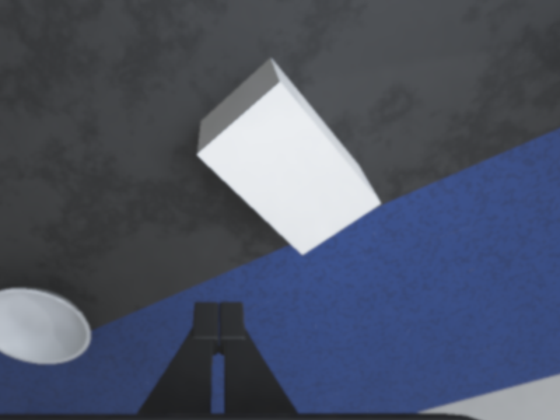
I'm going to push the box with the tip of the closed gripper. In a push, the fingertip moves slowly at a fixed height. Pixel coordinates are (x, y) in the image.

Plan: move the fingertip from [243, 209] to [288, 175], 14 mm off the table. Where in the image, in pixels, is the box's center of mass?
[287, 160]

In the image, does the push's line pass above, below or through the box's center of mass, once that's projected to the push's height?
Below it

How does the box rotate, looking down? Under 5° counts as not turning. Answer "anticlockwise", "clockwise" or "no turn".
anticlockwise
